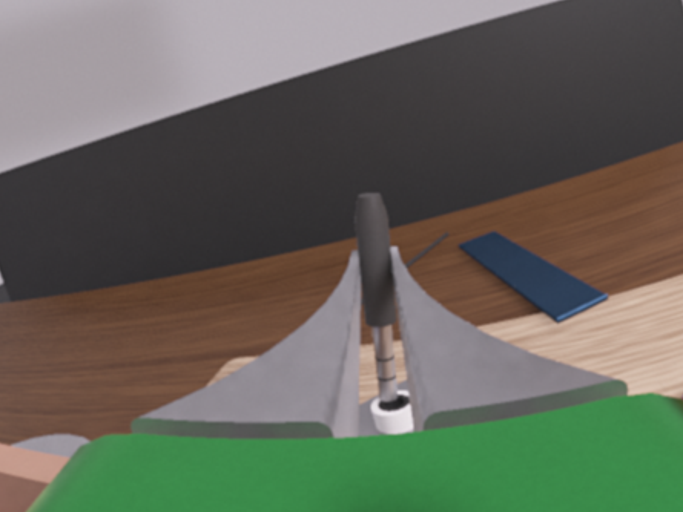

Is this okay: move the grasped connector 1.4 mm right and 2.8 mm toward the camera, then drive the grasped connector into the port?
Not yet. Swing the grasped connector's rear end 7° left, pivoting on its tip. Then make that move, and guide it straight in.
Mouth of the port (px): [394, 402]
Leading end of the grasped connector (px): [388, 398]
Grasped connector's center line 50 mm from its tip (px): [375, 262]
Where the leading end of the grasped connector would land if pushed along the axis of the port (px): [388, 399]
